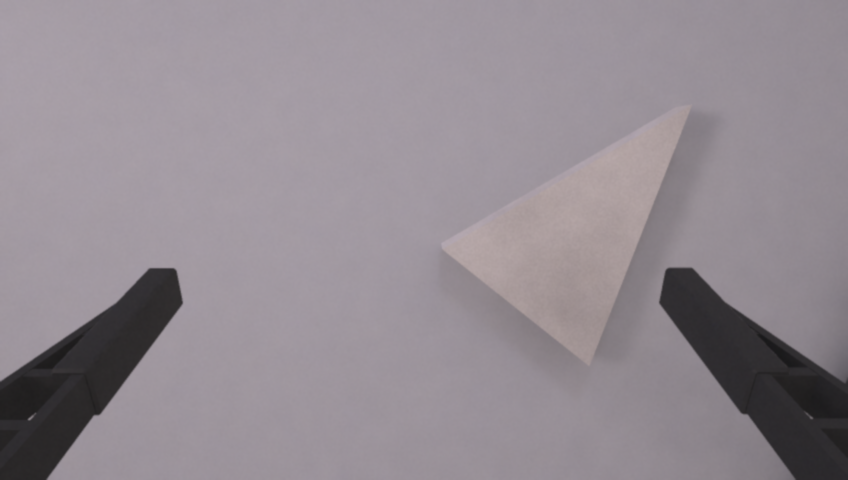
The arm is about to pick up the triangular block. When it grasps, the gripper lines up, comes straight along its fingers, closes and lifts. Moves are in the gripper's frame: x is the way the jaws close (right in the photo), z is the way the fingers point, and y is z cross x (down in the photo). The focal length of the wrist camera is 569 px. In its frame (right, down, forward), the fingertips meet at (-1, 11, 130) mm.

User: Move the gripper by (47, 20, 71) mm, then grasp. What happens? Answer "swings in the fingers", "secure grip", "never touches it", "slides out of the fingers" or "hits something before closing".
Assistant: secure grip
